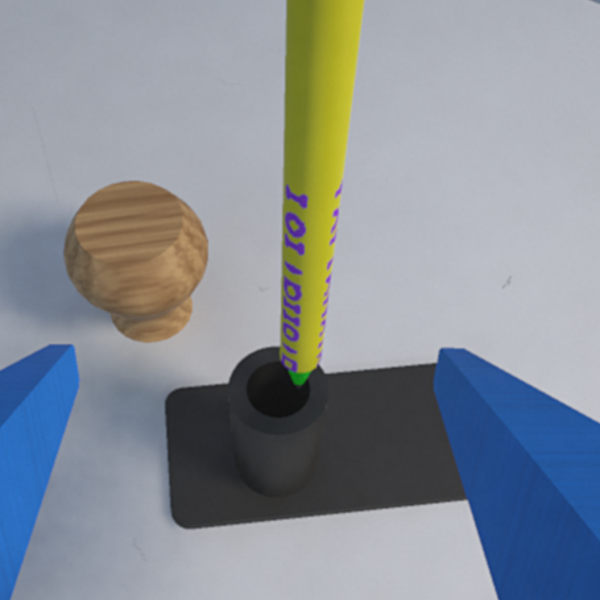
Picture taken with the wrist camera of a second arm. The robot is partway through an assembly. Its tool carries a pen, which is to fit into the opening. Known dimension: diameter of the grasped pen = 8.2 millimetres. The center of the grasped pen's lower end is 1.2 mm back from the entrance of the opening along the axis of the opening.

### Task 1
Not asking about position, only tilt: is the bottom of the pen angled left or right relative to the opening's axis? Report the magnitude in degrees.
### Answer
0 degrees
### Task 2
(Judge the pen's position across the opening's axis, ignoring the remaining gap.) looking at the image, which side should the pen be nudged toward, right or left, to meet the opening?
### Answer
left
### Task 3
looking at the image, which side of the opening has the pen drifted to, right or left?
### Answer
right
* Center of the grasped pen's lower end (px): x=298, y=387
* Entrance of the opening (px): x=278, y=389
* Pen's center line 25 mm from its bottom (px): x=303, y=318
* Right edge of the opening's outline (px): x=310, y=390
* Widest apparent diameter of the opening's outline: 64 px
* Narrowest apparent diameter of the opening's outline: 56 px
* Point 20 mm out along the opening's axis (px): x=279, y=337
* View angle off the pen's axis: 30 degrees
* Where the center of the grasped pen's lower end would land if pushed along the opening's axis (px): x=298, y=390
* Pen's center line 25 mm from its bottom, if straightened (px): x=303, y=319
